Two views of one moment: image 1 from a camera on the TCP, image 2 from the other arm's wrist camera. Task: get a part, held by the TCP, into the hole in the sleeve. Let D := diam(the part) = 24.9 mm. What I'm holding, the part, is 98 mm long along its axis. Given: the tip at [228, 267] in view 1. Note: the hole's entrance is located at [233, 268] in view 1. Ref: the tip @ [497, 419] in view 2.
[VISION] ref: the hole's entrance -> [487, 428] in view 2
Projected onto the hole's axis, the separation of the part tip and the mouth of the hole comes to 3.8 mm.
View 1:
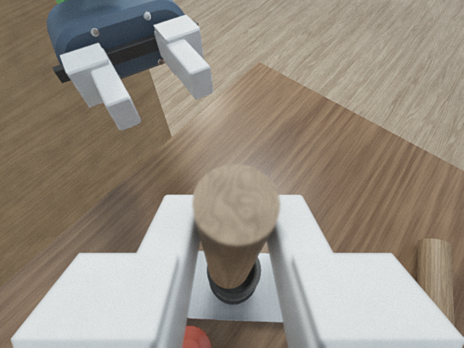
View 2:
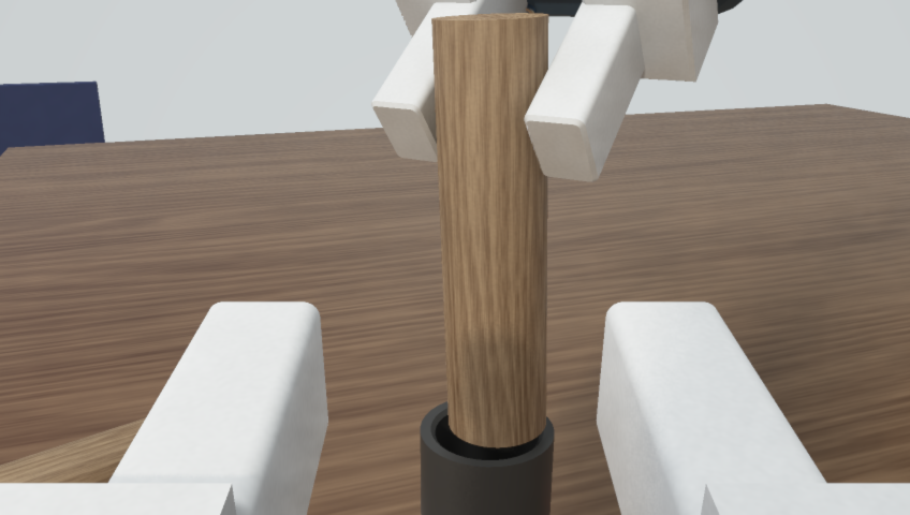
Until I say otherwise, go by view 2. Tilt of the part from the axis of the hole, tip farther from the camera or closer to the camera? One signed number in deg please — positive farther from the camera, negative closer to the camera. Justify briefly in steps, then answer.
If it were straight, the part would be seen about 59° from end-on
It's seen about 58° from end-on
Its tail end leans 59 - 58 = 1° closer to the camera, so its tip points farther from the camera
Answer: 1
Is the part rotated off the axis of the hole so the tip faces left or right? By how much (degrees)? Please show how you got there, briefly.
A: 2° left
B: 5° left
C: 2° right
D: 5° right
Tip at [497, 419]
50 mm back along its center line: [493, 232]
If it were straight, that would be at [502, 231]
The difference has a component of 8.5 px left
At about 4.29 px/mm, that's 8.5 / 4.29 = 2.0 mm
Its tail end leans asin(2.0 / 50) = 2° that way, so its tip points right
Answer: C
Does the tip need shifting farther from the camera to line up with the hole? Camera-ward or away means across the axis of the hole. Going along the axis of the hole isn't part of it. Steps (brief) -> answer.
Tip at [497, 419], hole at [487, 428]
Gap along the axis ≈ 3.8 mm
Pushed straight in, it lands at [496, 432]
Its miss has a component of 4.0 px closer to the camera
Scale that way ≈ 2.07 px/mm
Offset = 4.0 / 2.07 = 1.9 mm
Answer: yes
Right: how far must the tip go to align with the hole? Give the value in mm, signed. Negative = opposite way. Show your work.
Tip at [497, 419], hole at [487, 428]
Gap along the axis ≈ 3.8 mm
Pushed straight in, it lands at [496, 432]
Its miss has a component of 10.0 px right
Scale that way ≈ 3.9 px/mm
Offset = 10.0 / 3.9 = 2.6 mm
Answer: -2.6
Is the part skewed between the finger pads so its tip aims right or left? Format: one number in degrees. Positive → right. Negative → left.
1
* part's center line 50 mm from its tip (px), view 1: [231, 245]
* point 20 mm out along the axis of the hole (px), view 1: [234, 263]
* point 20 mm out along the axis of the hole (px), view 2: [488, 358]
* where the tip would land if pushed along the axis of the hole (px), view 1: [228, 267]
